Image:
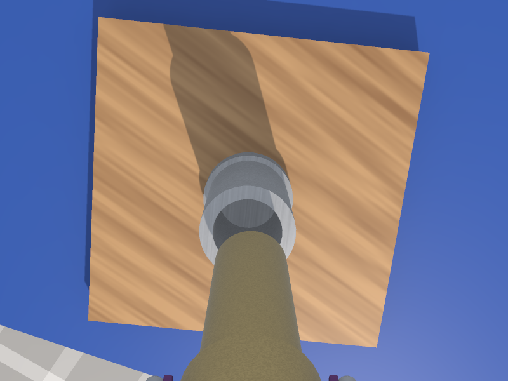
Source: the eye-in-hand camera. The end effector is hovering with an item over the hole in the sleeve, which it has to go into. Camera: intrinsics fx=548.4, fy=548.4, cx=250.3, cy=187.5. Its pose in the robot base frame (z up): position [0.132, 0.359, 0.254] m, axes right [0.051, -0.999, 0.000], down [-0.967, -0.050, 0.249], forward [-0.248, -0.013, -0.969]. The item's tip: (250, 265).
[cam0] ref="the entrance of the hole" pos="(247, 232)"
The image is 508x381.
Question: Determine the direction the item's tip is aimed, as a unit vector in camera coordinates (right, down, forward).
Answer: [0.00, -0.25, 0.97]
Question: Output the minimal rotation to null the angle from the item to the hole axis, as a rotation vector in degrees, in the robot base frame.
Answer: [0, 0, 0]
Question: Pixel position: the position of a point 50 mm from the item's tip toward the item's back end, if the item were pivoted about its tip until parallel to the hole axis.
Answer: (250, 351)
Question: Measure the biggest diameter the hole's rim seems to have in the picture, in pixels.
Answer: 70 px
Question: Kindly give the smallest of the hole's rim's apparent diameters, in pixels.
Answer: 66 px
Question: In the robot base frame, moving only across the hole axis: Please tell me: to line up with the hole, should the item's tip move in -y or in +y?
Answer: +y
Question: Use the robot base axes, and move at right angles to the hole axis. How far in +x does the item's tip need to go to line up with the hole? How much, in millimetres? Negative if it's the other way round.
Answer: +6.5
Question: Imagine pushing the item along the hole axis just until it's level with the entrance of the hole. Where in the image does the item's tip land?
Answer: (250, 251)
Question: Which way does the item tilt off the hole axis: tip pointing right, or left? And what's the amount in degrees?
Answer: 0°
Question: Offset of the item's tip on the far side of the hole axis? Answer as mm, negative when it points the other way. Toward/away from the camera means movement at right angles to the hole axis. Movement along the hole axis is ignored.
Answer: +6.5
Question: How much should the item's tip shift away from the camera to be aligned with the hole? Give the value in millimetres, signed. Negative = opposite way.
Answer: -6.5
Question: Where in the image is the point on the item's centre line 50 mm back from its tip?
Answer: (250, 351)
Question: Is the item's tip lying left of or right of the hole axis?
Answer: right
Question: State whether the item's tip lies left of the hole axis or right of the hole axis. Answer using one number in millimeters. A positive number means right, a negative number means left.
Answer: +1.1
